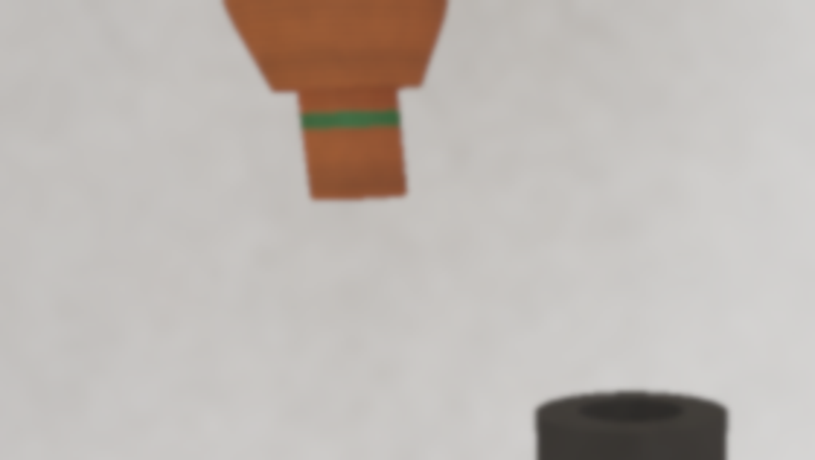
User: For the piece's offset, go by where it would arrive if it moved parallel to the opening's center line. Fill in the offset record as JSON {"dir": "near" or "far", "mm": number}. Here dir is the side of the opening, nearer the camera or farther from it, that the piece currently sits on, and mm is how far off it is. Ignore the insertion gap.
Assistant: {"dir": "far", "mm": 3.9}
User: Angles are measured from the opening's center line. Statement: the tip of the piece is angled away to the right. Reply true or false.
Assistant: true
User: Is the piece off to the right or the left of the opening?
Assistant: It's off to the left.
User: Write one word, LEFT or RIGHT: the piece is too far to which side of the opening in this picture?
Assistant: LEFT
